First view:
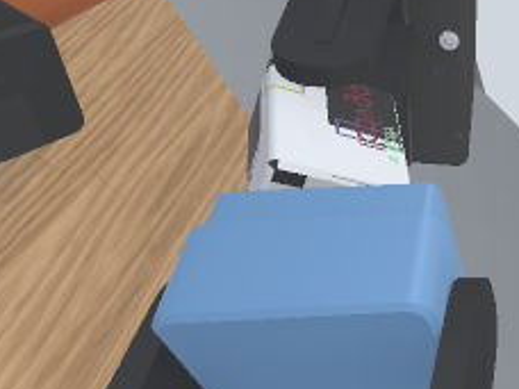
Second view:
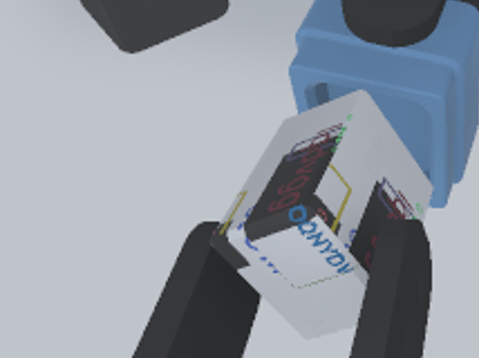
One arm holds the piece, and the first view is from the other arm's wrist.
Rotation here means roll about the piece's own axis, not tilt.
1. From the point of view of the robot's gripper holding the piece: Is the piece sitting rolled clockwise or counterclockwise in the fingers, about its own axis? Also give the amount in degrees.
Counterclockwise, 21.4°
